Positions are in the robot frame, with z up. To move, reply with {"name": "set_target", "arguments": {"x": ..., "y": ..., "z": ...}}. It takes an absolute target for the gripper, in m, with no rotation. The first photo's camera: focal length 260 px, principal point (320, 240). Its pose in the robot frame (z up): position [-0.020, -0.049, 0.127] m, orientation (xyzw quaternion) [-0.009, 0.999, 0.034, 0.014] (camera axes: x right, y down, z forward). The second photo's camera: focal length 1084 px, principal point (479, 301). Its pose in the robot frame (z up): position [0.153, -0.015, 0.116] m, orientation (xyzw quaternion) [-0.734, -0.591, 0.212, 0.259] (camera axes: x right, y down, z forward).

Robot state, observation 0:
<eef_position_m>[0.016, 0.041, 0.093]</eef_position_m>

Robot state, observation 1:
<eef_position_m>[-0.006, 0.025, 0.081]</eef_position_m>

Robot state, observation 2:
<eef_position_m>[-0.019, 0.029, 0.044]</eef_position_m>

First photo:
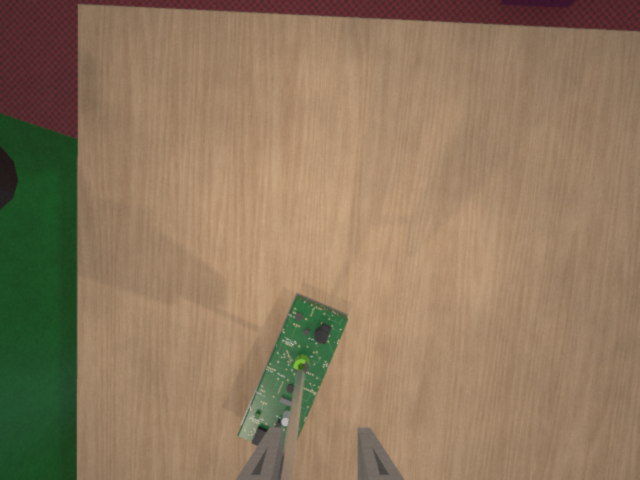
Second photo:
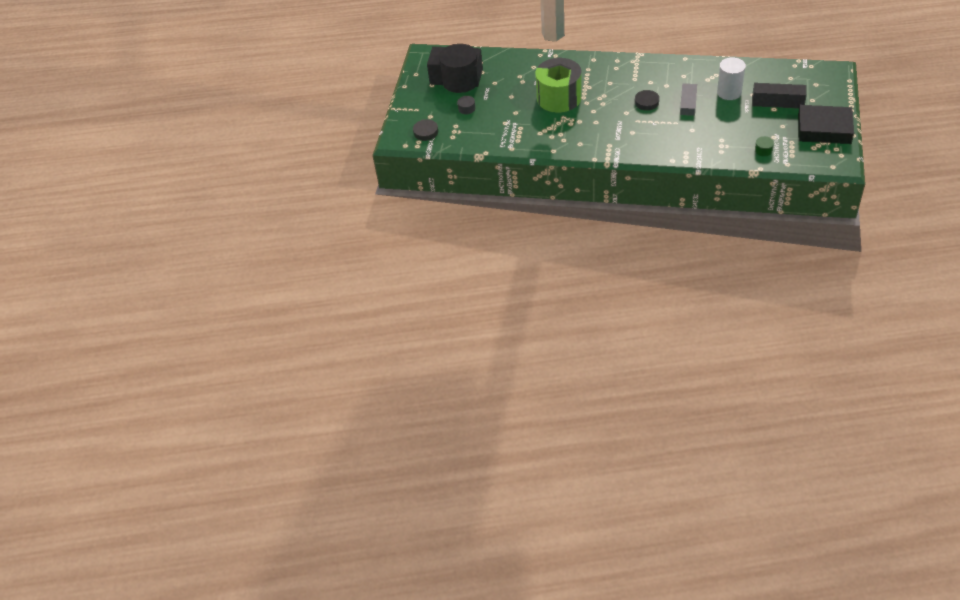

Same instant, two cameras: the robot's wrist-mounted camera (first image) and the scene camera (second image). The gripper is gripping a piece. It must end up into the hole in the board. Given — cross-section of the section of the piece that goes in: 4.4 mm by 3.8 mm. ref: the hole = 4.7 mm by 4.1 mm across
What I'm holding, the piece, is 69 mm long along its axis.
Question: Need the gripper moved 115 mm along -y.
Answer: {"name": "set_target", "arguments": {"x": -0.019, "y": -0.086, "z": 0.044}}

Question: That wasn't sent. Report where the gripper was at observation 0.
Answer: [0.016, 0.041, 0.093]

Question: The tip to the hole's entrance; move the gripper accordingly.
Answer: {"name": "set_target", "arguments": {"x": -0.018, "y": 0.030, "z": 0.036}}
